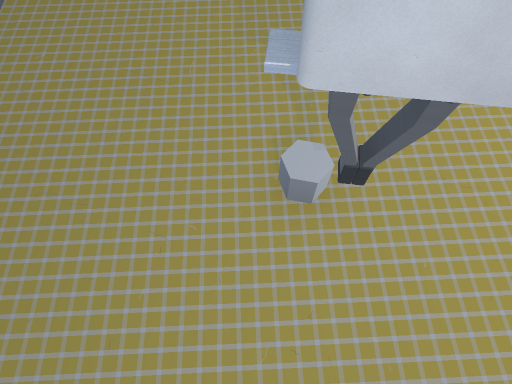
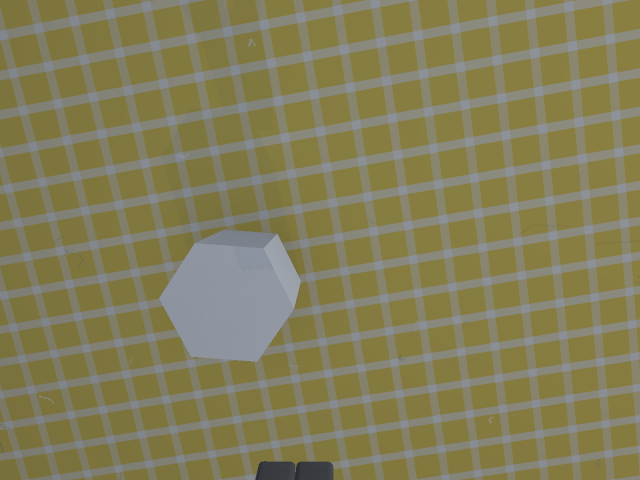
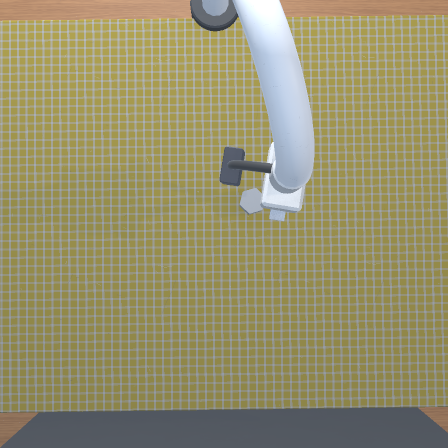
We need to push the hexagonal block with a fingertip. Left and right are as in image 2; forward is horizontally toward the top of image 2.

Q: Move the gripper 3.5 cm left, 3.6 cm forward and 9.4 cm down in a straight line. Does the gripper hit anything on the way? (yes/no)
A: yes
